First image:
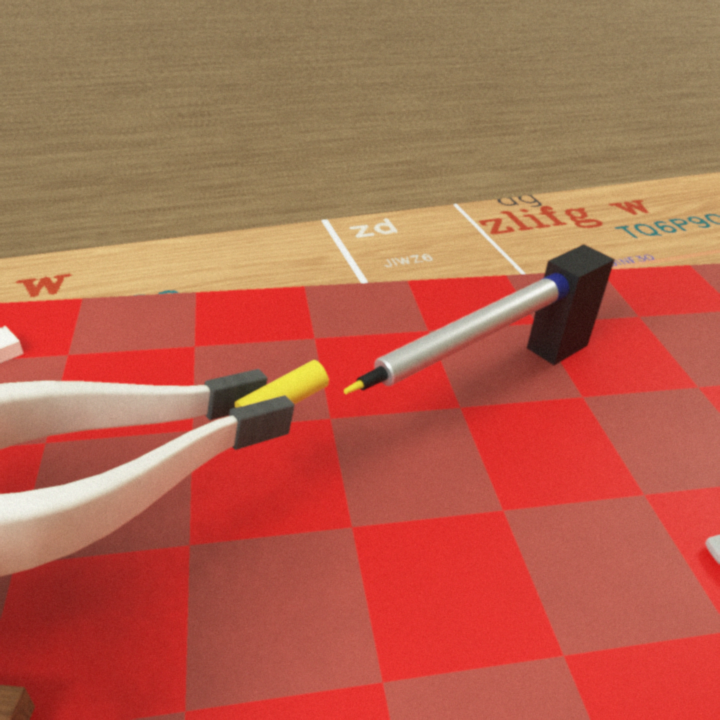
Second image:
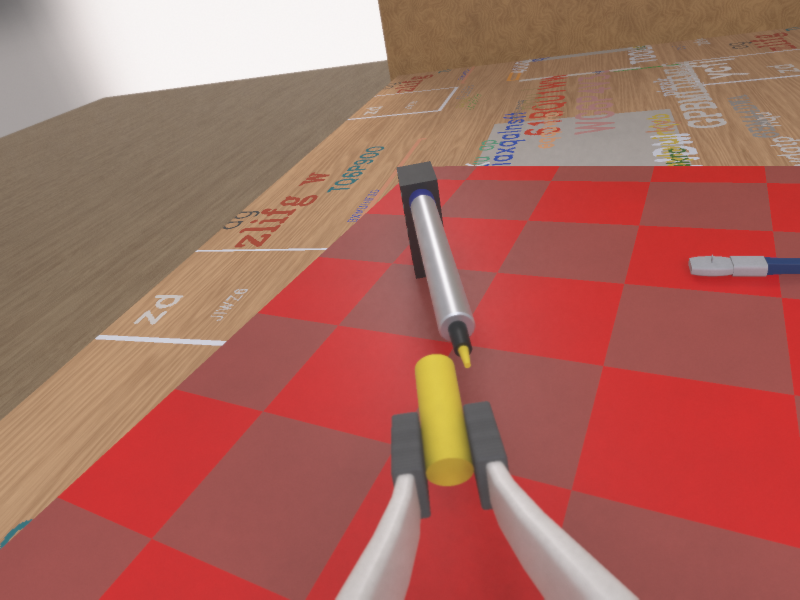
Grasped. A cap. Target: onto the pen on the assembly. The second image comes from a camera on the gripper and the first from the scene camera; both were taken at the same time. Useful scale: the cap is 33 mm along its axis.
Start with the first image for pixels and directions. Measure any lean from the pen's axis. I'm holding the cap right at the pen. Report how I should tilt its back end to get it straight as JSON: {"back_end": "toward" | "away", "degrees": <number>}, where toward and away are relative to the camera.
{"back_end": "toward", "degrees": 6.1}
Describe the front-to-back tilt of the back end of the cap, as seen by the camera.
Leaning away from the camera
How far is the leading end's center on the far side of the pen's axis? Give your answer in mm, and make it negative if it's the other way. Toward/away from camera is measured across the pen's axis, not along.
3.0
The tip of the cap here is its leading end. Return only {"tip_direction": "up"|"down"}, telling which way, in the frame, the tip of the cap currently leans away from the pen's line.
{"tip_direction": "up"}
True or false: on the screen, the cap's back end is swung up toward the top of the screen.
False
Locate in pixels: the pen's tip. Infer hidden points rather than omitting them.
(345, 391)
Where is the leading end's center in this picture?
(320, 373)
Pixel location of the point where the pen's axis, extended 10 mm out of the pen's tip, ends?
(323, 402)
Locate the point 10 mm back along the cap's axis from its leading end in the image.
(298, 385)
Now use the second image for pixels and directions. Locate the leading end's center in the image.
(434, 367)
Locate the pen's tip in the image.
(467, 365)
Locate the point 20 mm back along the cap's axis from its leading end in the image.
(443, 425)
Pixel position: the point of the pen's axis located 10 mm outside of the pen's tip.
(474, 388)
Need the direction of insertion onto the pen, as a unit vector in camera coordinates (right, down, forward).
[-0.06, -0.53, 0.85]
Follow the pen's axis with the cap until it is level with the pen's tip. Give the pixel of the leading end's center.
(432, 358)
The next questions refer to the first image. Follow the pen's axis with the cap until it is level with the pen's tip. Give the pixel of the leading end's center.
(329, 368)
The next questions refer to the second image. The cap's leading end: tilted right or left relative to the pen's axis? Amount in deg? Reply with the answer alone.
2.3 degrees right
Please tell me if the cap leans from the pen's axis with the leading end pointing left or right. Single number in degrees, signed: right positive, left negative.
2.3
